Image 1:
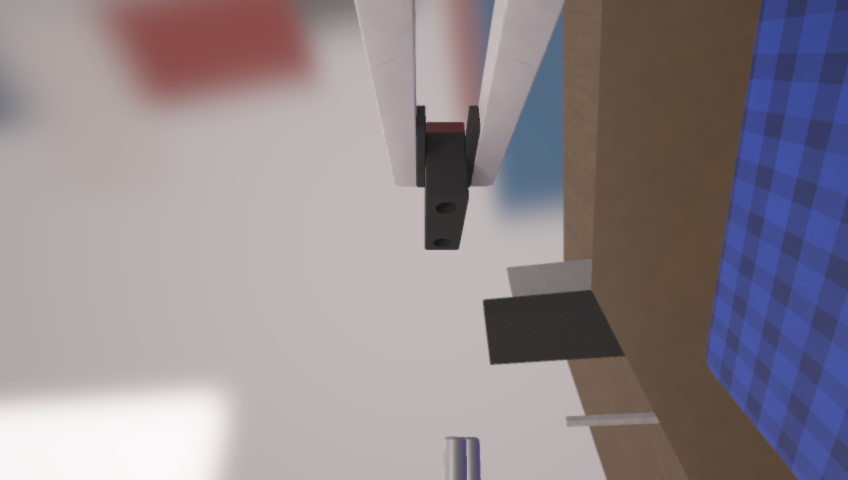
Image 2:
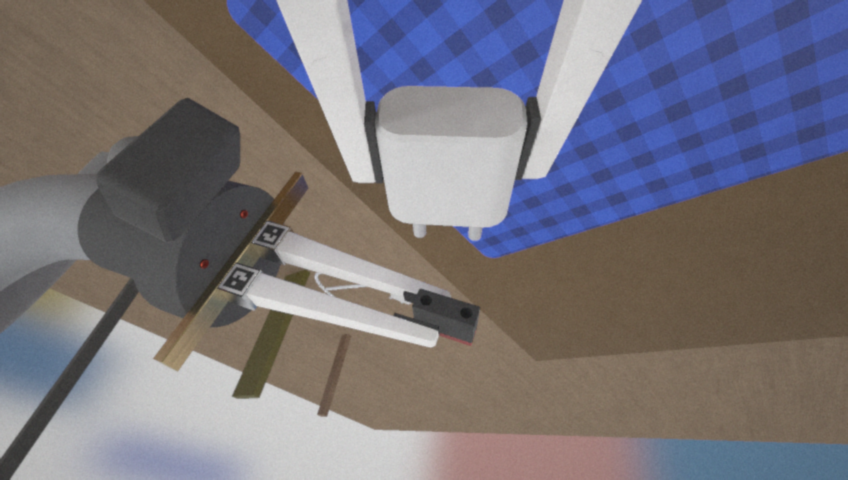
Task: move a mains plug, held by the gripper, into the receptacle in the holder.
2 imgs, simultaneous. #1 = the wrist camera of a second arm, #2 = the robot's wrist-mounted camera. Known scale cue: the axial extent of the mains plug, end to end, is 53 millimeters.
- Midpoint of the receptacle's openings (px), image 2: x=445, y=306
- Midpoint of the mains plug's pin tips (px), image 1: x=463, y=436
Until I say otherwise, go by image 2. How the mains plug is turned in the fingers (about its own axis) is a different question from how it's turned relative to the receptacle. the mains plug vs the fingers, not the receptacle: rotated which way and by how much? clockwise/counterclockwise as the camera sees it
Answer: clockwise, 6°
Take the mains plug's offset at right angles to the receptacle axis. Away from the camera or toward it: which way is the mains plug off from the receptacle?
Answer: away
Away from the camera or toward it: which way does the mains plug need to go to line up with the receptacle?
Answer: toward
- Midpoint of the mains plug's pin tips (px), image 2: x=447, y=234
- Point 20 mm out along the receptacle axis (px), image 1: x=446, y=297
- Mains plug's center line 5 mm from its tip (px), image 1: x=463, y=464
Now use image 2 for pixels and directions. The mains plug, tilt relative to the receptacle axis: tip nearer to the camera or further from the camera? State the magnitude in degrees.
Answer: Further, 2°
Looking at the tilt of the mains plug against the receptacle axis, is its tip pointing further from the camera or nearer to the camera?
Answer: Further
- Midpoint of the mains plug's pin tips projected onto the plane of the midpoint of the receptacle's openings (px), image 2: x=446, y=301
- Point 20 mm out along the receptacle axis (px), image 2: x=446, y=284
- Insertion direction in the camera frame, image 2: [0.05, 0.58, 0.82]
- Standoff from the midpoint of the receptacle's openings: 50.9 mm
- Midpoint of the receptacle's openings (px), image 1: x=444, y=226
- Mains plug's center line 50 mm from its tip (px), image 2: x=450, y=119
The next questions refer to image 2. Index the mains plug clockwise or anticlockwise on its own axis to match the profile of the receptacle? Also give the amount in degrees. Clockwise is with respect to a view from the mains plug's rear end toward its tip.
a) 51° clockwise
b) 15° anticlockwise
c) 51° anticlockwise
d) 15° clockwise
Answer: d
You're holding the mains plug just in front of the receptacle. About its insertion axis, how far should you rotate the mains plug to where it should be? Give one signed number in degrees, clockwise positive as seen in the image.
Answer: +15°
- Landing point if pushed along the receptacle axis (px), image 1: x=453, y=225
